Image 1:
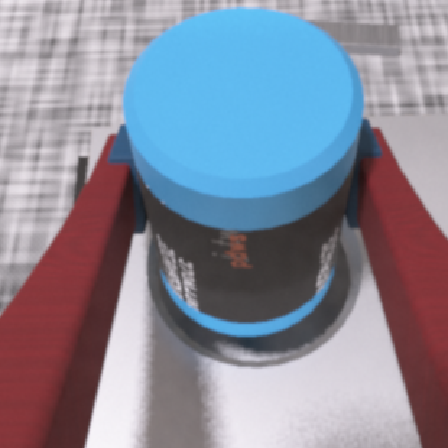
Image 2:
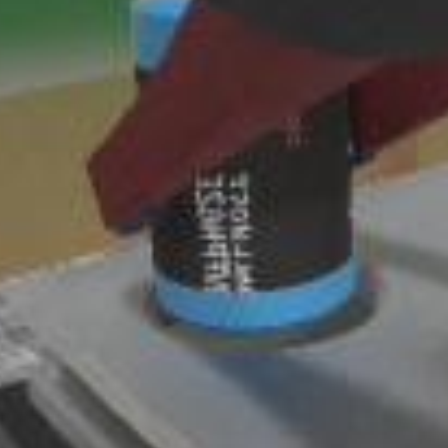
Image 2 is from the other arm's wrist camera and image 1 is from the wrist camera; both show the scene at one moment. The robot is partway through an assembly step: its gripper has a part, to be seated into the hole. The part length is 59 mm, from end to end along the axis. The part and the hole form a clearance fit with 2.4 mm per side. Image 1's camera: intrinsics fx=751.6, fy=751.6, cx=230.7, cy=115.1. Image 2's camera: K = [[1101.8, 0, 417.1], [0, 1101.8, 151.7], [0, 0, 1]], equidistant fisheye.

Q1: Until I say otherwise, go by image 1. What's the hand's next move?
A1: It's lined up and straight, so push it straight in.
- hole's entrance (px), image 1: [253, 259]
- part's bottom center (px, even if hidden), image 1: [247, 254]
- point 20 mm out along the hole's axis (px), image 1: [253, 214]
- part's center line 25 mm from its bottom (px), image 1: [245, 196]
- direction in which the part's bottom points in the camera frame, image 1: [0.03, 0.60, 0.80]
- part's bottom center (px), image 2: [256, 293]
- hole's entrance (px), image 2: [266, 293]
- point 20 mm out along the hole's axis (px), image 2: [259, 195]
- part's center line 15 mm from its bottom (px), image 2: [250, 219]
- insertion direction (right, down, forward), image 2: [0.01, 0.95, 0.30]
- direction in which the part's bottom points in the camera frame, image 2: [0.01, 0.95, 0.30]
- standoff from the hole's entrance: 0.1 mm
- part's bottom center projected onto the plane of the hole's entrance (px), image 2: [256, 293]
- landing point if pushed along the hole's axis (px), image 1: [247, 254]
